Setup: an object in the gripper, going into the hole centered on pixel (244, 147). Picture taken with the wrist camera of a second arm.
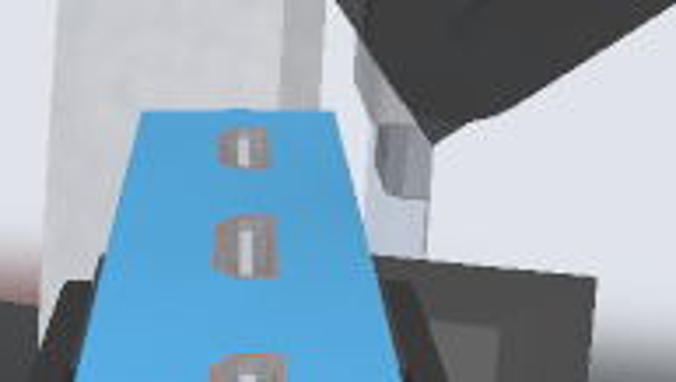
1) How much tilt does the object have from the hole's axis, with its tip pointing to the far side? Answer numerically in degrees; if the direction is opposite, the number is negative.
-2.8

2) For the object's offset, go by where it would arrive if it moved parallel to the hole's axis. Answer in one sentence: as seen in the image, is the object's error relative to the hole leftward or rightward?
Its error is rightward.

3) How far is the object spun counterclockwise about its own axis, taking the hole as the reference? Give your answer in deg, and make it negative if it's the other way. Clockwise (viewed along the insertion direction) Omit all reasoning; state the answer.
0.0

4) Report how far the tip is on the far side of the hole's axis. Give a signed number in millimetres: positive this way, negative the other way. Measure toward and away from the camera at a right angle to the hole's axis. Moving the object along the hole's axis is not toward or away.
-17.4

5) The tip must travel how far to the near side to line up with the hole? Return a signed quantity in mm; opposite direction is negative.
-17.4

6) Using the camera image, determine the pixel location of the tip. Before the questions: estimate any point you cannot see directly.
(397, 179)

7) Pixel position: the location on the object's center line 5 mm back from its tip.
(401, 138)

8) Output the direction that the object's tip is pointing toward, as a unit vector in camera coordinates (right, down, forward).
[-0.05, 0.96, 0.29]

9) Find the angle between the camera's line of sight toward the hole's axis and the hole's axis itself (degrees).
70.4°

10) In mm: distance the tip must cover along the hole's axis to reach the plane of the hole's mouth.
2.7 mm

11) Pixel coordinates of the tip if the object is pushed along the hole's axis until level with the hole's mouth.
(396, 201)

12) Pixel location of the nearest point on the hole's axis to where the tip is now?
(244, 127)
